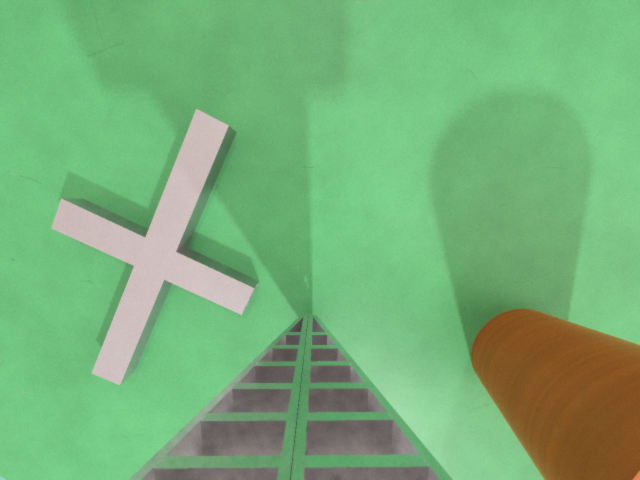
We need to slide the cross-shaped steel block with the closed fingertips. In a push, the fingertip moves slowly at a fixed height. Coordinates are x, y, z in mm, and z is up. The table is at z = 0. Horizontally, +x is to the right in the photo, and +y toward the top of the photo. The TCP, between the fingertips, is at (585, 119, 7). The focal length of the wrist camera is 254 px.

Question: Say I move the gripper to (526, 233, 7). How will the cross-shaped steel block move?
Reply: It slides, and turns counterclockwise by about 15° (seen from above).
